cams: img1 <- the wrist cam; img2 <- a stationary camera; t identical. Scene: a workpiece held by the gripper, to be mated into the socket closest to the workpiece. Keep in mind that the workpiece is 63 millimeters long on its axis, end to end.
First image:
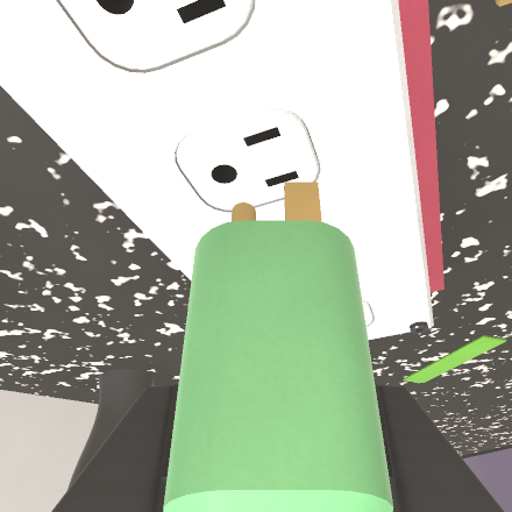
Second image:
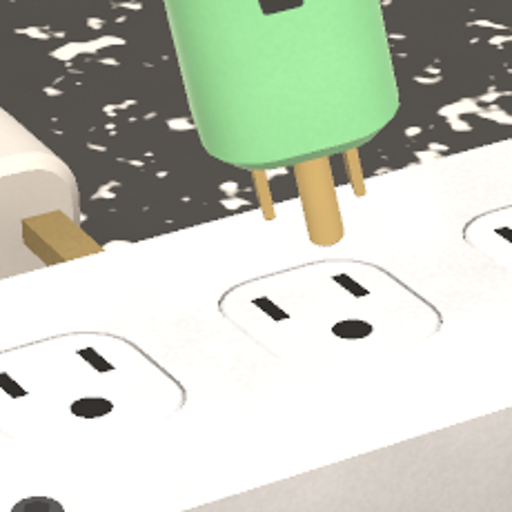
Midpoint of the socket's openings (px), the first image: (249,166)
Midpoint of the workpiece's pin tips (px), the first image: (273,210)
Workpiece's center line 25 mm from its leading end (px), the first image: (274,307)
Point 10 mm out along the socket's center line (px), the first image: (252,203)
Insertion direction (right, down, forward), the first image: [-0.07, -0.89, 0.45]
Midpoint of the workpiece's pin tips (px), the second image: (319,216)
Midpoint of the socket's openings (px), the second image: (330,312)
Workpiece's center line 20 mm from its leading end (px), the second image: (291,89)
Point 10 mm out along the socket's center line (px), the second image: (328,246)
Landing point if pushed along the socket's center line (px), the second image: (321,298)
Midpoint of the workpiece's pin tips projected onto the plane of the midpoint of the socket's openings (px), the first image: (269,164)

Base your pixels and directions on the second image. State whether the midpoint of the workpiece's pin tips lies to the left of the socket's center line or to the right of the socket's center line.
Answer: Left

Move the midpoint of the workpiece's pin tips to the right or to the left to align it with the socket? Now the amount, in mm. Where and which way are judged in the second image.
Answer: 1 mm right

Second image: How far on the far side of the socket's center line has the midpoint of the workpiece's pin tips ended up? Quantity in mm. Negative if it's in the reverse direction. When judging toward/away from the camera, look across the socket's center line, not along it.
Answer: 4

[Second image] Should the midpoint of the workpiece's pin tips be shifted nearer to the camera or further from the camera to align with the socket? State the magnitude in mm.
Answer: 4 mm nearer

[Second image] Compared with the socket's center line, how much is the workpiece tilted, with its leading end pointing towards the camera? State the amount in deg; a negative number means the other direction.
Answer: -6

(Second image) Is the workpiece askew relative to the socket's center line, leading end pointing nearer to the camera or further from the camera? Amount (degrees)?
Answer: 6° further

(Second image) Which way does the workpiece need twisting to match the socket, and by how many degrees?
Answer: Counterclockwise, 20°

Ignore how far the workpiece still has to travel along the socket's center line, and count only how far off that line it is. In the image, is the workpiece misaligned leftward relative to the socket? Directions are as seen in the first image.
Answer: No
